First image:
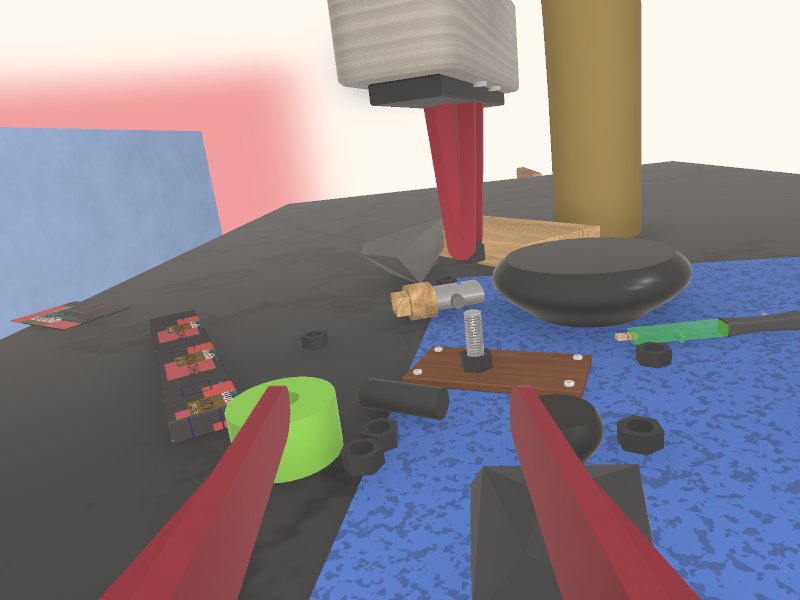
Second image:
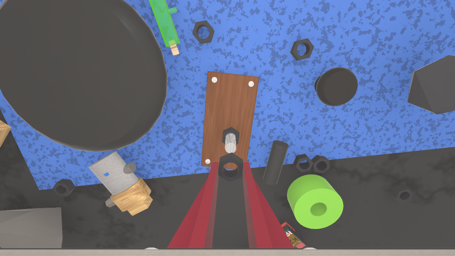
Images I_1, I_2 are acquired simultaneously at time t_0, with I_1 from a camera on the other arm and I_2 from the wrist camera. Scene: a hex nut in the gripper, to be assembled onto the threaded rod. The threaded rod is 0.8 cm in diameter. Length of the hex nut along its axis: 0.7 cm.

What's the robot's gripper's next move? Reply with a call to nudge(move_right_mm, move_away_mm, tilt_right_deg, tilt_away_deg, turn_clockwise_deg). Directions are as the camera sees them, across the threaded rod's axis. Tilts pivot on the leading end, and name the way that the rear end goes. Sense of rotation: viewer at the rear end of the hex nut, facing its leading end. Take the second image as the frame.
nudge(0.0, 0.2, 0, 0, 0)
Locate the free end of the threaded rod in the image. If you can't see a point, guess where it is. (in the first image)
(472, 311)
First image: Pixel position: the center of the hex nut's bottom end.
(468, 260)
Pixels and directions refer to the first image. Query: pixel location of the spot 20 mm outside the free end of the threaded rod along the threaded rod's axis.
(468, 267)
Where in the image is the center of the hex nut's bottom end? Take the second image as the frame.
(230, 164)
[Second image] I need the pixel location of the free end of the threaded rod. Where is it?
(230, 148)
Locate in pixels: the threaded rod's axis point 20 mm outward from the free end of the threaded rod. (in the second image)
(230, 161)
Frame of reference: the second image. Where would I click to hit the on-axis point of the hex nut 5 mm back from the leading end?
(230, 168)
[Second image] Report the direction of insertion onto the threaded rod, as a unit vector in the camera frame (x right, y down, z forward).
[0.00, -0.31, 0.95]
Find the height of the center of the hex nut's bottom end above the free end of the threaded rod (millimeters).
23.2
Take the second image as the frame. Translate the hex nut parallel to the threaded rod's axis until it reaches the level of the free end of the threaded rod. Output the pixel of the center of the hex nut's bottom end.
(230, 148)
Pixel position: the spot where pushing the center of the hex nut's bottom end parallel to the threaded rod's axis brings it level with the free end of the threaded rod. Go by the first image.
(472, 311)
